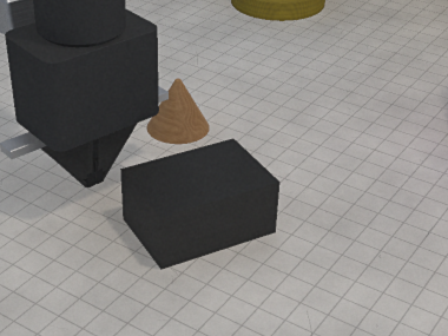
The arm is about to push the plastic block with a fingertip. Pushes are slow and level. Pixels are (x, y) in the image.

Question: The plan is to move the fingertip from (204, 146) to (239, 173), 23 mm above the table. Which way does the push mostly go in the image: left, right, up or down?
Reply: right

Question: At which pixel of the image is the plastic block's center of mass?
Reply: (198, 201)

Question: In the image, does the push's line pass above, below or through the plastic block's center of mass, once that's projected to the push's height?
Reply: Above it

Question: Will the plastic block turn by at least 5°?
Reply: Yes
